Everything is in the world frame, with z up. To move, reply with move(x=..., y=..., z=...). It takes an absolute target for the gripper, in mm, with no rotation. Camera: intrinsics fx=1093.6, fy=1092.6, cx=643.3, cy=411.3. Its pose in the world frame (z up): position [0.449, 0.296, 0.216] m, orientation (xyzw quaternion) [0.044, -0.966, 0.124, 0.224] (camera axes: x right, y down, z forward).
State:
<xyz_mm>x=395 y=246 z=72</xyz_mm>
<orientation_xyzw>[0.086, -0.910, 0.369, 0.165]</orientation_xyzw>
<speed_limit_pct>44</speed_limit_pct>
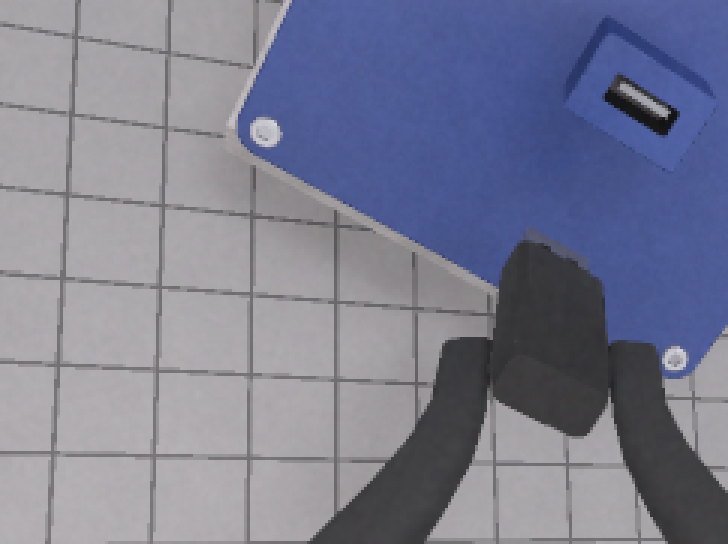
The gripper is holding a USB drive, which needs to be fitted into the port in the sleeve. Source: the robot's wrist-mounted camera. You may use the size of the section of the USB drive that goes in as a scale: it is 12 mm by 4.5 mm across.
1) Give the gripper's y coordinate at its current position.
246 mm

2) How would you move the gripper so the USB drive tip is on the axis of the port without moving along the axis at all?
move(x=388, y=228, z=93)

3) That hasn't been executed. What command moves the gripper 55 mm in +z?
move(x=395, y=246, z=127)
